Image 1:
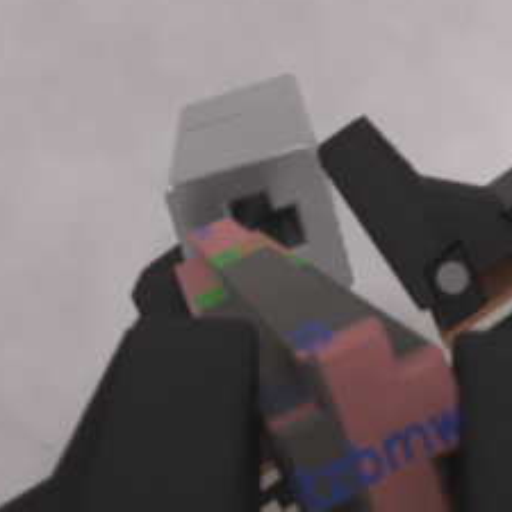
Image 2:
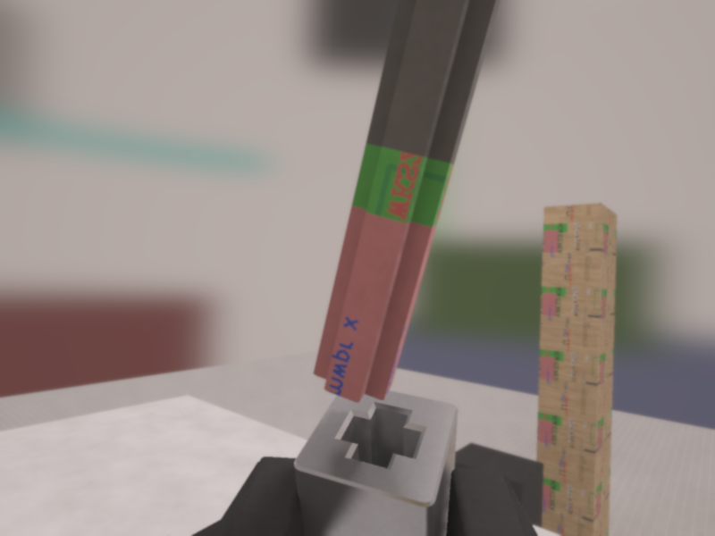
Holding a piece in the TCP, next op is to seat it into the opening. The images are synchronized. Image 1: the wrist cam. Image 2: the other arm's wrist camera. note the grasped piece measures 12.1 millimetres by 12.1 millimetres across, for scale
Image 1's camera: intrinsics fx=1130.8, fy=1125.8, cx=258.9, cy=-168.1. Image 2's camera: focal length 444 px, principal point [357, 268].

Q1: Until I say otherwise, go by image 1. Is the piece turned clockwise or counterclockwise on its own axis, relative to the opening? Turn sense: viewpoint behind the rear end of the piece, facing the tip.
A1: counterclockwise
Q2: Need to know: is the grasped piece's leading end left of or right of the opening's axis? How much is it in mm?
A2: left, 5 mm
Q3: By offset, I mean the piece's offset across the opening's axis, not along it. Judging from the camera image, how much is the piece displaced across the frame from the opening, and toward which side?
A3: 5 mm toward the left
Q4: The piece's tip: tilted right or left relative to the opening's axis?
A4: left
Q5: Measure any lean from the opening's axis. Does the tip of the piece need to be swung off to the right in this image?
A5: Yes.
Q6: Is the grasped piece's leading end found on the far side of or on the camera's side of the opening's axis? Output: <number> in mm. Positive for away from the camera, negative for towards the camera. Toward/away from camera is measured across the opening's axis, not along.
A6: +1
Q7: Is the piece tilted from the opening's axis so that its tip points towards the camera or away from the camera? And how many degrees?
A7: away, 15.7 degrees
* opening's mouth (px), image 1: [259, 239]
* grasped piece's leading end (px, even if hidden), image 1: [223, 268]
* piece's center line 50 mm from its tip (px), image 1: [284, 335]
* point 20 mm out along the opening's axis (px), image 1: [262, 300]
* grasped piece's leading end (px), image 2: [352, 381]
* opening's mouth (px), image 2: [381, 432]
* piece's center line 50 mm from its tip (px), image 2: [434, 60]
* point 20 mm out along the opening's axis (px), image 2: [378, 328]
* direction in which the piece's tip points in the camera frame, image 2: [-0.23, 0.94, 0.25]
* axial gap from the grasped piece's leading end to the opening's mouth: 9 mm
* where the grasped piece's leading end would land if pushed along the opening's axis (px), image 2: [354, 422]
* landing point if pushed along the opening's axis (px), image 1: [224, 244]
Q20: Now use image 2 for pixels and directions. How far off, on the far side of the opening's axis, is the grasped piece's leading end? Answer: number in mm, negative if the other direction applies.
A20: +3
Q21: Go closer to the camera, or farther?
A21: Closer.
